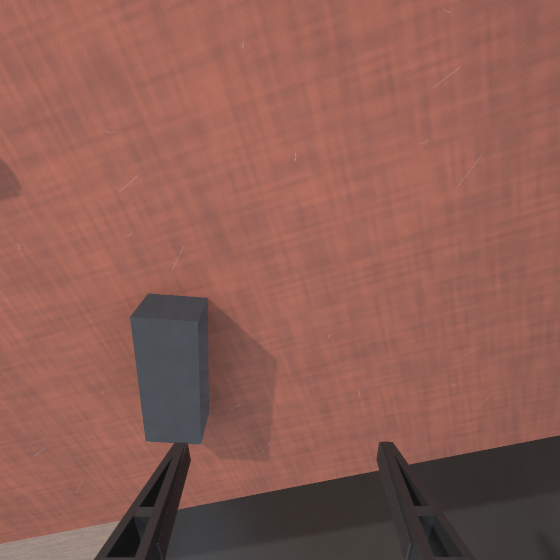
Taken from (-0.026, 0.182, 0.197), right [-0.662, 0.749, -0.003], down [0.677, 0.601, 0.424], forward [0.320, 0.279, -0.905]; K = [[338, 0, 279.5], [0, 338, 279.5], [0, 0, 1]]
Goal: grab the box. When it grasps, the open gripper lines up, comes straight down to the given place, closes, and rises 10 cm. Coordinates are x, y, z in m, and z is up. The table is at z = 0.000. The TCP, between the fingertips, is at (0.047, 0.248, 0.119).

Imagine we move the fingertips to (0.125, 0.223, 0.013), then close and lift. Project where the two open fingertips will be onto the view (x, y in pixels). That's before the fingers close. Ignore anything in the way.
(131, 354) and (223, 353)

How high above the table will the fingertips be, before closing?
0.013 m

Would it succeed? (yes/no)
yes

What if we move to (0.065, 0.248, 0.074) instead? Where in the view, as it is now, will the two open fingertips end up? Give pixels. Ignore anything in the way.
(191, 384) and (323, 383)

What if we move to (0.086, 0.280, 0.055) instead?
(224, 411) and (334, 410)
